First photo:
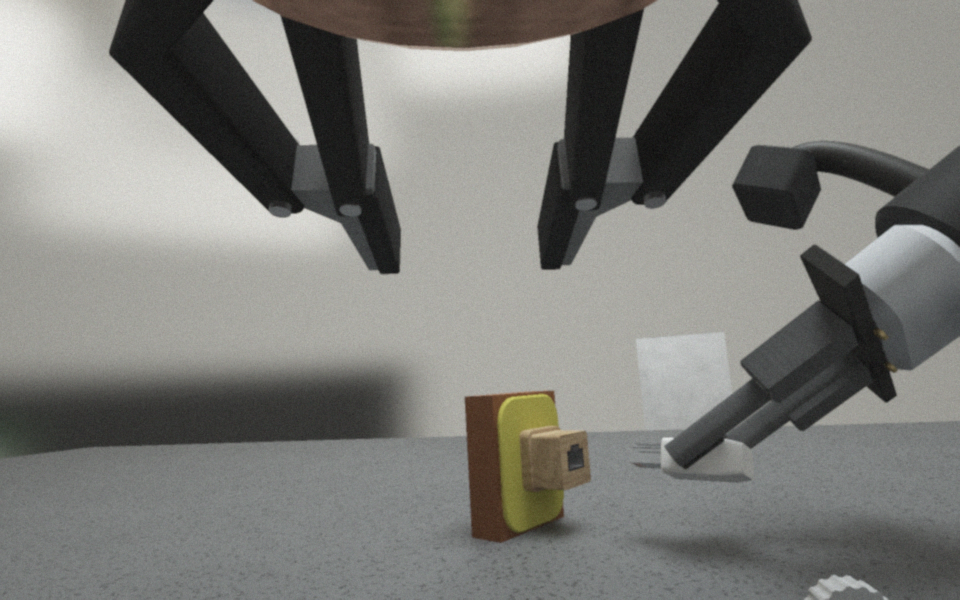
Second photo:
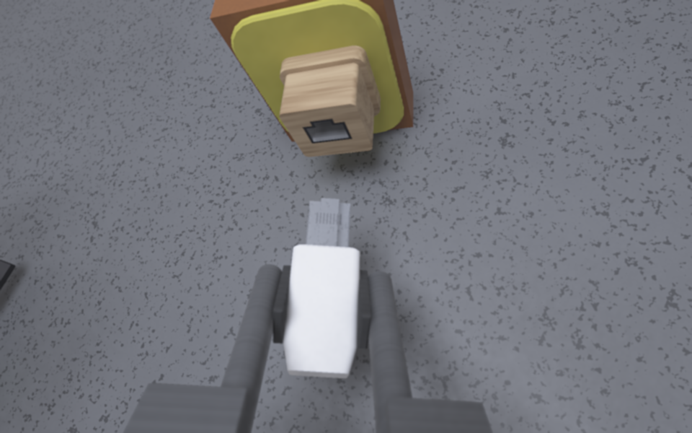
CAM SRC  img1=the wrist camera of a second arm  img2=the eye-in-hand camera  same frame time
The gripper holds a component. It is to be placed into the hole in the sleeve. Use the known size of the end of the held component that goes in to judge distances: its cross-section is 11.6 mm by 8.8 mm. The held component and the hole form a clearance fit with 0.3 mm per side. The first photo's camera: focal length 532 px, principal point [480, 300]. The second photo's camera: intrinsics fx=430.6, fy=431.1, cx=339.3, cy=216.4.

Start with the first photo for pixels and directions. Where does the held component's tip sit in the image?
[634, 457]

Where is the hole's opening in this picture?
[575, 459]

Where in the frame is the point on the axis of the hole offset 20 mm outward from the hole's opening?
[614, 461]

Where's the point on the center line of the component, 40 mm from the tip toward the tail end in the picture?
[731, 461]

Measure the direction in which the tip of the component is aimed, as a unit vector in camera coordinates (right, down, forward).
[-0.77, 0.15, 0.62]

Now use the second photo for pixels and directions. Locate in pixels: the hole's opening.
[327, 133]

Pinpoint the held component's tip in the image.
[329, 206]

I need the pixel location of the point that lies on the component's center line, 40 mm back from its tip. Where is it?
[320, 348]

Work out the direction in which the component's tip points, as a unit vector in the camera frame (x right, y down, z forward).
[0.05, -0.90, 0.44]

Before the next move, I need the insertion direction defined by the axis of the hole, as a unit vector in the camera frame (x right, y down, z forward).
[0.08, -0.90, 0.43]

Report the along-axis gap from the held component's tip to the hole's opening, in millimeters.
28 mm

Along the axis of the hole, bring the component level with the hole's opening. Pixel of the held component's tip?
[337, 128]

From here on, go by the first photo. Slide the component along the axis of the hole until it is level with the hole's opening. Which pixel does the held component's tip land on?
[579, 454]

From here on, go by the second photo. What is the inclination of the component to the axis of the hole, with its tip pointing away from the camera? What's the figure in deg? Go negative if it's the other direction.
1

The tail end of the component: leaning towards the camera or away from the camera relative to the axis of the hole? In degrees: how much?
Towards, 1 degree

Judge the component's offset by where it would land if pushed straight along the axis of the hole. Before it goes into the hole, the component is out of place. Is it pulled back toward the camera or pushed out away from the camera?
Pulled back

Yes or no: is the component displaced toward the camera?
Yes

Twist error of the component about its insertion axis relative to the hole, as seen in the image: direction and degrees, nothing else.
clockwise 20°

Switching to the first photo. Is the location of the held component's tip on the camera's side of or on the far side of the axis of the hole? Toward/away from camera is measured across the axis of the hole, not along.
Far side

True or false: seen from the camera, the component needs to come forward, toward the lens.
True
